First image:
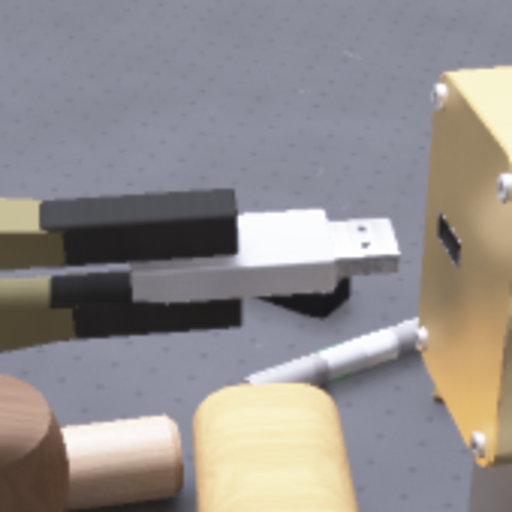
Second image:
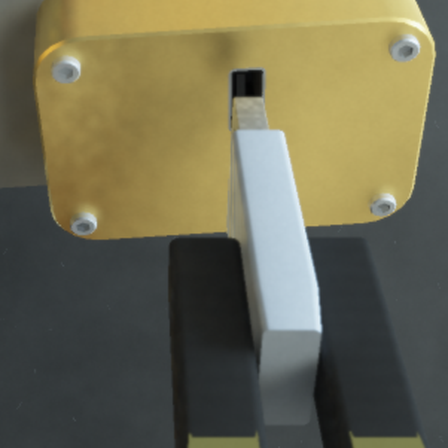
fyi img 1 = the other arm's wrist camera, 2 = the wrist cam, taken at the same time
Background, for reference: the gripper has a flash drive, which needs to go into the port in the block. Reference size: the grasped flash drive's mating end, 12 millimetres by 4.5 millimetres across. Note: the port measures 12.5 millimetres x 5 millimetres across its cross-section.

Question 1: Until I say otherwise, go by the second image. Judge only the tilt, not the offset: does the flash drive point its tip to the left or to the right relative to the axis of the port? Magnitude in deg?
1 degree right

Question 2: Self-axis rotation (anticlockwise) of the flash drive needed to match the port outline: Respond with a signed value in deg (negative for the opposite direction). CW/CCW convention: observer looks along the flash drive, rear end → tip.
3

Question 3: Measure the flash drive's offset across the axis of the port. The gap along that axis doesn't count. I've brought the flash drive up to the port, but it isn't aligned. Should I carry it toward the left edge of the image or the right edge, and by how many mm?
The right edge, 1.0 mm

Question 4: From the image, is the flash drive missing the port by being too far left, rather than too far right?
Yes

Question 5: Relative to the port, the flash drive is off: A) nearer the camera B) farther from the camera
A

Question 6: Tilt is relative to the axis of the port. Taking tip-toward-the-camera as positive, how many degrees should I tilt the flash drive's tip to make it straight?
7 degrees

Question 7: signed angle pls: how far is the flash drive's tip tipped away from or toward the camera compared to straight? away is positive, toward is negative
+7°
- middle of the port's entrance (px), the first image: (449, 239)
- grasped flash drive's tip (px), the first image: (394, 244)
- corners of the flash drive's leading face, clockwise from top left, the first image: (389, 217), (400, 252), (399, 273), (388, 237)
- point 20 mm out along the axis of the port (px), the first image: (343, 250)
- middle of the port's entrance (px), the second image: (246, 100)
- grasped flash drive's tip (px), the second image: (245, 129)
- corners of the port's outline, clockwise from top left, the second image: (231, 71), (263, 69), (261, 128), (230, 130)
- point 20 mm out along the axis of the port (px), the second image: (264, 188)
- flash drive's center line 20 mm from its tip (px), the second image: (259, 214)
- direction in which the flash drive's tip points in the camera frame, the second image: [0.00, -0.51, 0.86]
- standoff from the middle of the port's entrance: 9.7 mm
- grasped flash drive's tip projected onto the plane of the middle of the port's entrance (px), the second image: (238, 88)
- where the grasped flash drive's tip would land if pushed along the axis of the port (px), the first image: (444, 239)

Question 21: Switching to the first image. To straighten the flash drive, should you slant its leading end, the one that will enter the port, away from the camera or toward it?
away

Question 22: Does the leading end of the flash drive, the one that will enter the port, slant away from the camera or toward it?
toward
